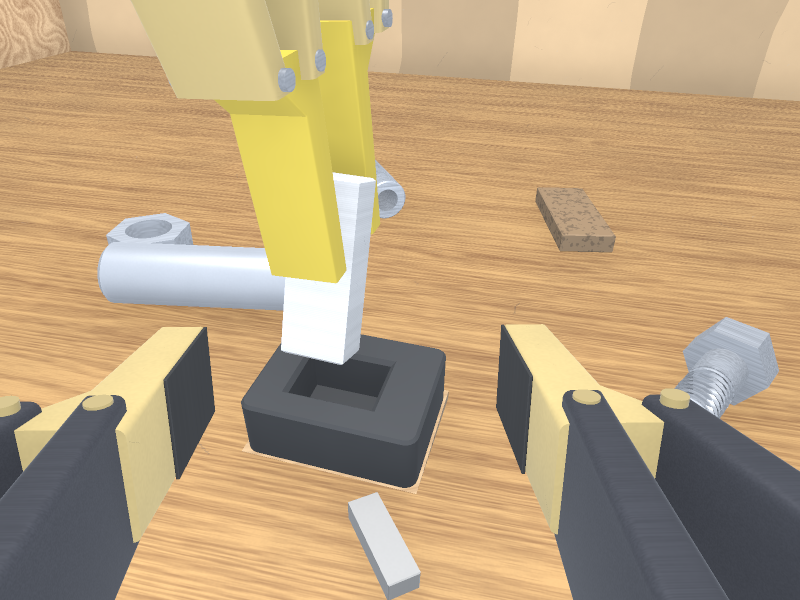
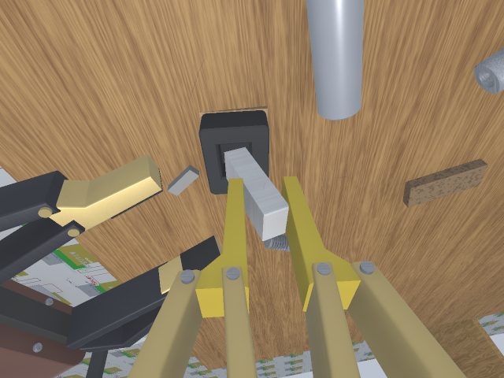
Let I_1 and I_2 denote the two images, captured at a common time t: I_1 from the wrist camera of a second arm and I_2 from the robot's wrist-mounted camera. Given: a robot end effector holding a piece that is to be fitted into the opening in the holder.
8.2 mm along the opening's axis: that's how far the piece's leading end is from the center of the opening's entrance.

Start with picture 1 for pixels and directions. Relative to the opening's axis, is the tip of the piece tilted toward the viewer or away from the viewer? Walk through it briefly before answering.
If it were straight, the piece would be seen about 49° from end-on
It's seen about 68° from end-on
Its back end leans 68 - 49 = 19° away from the viewer, so its tip points toward the viewer
So: Toward

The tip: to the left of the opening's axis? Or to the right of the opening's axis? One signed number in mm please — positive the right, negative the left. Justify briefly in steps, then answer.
Tip at [320, 352], opening at [340, 376]
Gap along the axis ≈ 8.2 mm
Pushed straight in, it lands at [322, 372]
Its miss has a component of 17.8 px to the left
Scale that way ≈ 3.23 px/mm
Offset = 17.8 / 3.23 = 5.5 mm
So: -5.5

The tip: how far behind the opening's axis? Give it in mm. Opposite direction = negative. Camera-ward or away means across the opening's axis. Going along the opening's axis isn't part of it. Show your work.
Picture 1: tip at [320, 352], opening at [340, 376]
Picture 2: tip at [235, 162], opening at [235, 162]
Let g be the gap along the axis, d the offset away from picture 1's camera, and s the offset to the right in picture 1
s ≈ -5.5 mm
In picture 1 it looks 7.8 mm out along the axis: 0.73 g + 0.68 d + 0.01 s = 7.8
In picture 2 it looks 0.2 mm out along the axis: 0.61 g - 0.37 d + 0.7 s = 0.2
Solving: g = 8.3 mm, d = 2.7 mm
So: 2.7

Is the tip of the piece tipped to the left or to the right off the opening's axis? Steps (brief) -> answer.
Tip at [320, 352]
50 mm back along its center line: [333, 187]
If it were straight, that would be at [306, 204]
The difference has a component of 29.3 px to the right
At about 3.74 px/mm, that's 29.3 / 3.74 = 7.8 mm
Its back end leans asin(7.8 / 50) = 9° that way, so its tip points to the left
So: Left

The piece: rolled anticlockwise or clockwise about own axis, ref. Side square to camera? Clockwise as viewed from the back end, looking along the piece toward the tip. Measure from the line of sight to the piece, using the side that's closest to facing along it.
Clockwise
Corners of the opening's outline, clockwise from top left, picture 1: [313, 348], [390, 363], [371, 407], [287, 389]
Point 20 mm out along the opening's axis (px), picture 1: [337, 325]
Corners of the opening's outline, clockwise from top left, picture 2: [217, 145], [249, 143], [251, 176], [222, 178]
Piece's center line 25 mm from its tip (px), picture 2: [251, 187]
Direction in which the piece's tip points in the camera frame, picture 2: [-0.41, -0.63, 0.66]
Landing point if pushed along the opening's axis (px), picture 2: [234, 154]
